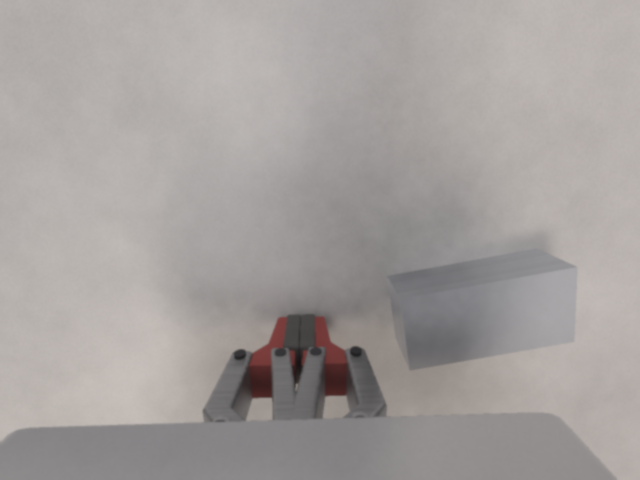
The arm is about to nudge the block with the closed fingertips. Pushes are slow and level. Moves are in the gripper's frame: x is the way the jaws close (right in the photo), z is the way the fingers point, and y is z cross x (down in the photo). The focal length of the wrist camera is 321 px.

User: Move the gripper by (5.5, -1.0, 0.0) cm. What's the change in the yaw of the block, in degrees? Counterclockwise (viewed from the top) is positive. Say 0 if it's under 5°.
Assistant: 0
